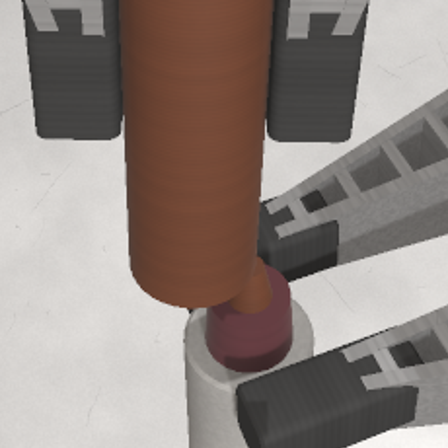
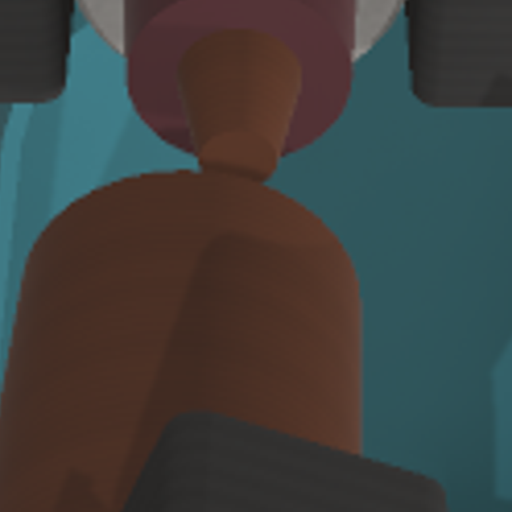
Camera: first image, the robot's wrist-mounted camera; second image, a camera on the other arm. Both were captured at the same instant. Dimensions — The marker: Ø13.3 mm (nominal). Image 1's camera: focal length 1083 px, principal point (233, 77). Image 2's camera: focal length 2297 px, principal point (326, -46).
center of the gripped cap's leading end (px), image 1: (192, 259)
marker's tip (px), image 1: (250, 265)
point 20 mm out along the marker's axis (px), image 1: (251, 167)
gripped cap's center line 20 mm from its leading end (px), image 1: (194, 153)
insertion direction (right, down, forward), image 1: [0.00, 0.75, 0.67]
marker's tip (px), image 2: (238, 160)
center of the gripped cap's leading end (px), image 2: (191, 298)
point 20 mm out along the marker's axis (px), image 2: (233, 467)
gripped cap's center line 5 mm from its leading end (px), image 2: (185, 366)
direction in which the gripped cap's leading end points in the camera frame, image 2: [0.01, -0.55, 0.83]
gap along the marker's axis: 0.2 cm
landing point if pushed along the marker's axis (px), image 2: (192, 270)
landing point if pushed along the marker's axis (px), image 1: (193, 269)
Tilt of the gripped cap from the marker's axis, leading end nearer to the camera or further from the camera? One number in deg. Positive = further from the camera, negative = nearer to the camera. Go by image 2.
3
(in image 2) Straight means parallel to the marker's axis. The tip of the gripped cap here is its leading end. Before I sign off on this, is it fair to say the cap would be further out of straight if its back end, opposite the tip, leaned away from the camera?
No
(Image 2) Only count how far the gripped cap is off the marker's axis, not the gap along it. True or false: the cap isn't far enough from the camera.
False
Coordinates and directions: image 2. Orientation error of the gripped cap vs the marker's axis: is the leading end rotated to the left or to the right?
right
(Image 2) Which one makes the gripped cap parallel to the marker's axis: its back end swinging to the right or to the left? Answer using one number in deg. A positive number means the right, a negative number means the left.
2
